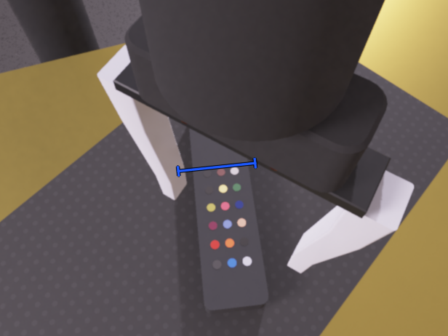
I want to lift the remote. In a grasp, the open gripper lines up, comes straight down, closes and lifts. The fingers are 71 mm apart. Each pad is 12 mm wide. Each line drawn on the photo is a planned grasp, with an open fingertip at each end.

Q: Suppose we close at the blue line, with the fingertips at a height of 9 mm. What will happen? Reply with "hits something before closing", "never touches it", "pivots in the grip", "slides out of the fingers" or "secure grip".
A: secure grip
